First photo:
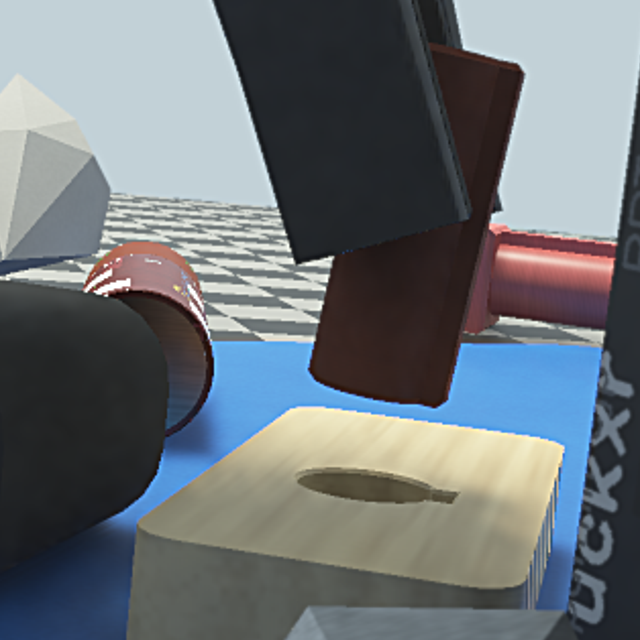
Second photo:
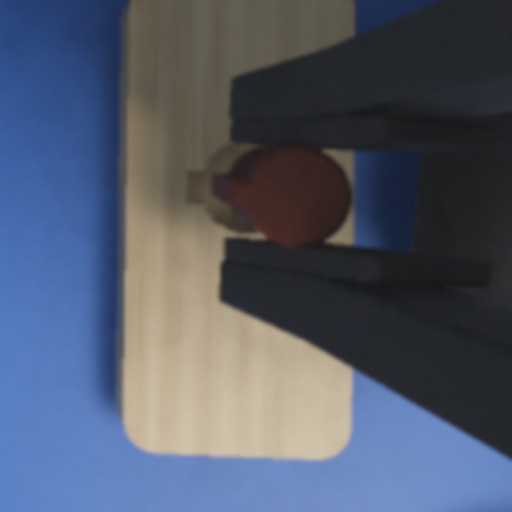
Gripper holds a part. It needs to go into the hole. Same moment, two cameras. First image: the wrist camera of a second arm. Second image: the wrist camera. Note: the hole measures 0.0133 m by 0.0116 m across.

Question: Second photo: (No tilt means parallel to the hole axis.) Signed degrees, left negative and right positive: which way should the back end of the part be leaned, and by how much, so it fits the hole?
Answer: +6°

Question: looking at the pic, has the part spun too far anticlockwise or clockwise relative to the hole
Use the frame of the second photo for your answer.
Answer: clockwise

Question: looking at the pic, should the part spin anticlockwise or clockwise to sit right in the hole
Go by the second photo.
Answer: anticlockwise

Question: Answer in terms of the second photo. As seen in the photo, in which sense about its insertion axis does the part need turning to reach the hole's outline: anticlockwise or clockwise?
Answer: anticlockwise

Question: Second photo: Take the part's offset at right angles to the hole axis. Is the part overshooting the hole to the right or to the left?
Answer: right

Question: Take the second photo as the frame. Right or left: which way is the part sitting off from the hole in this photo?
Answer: right
